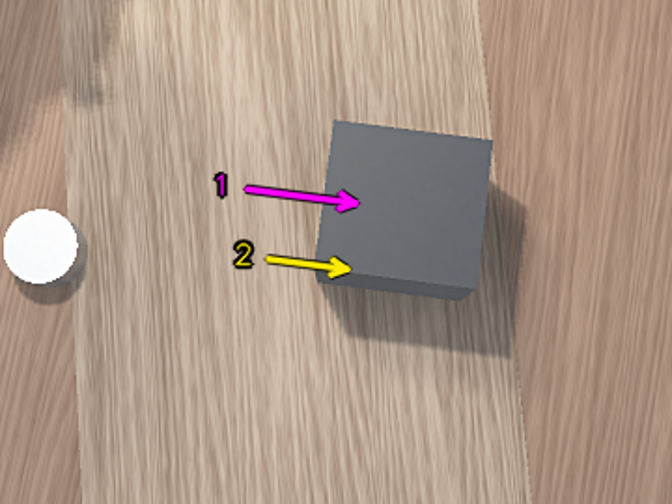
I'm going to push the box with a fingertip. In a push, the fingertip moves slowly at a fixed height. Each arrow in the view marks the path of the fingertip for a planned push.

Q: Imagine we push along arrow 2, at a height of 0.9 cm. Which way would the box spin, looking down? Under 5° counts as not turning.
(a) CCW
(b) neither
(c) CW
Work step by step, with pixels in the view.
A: The push goes from [268, 259] to [346, 269].
In the view, it goes mostly right.
The center of mass is at [400, 215]. Projected to the push's height, it's at [397, 223].
The push's line passes below the center of mass.
Pushing right, below the center of mass, turns it counterclockwise.
Answer: a
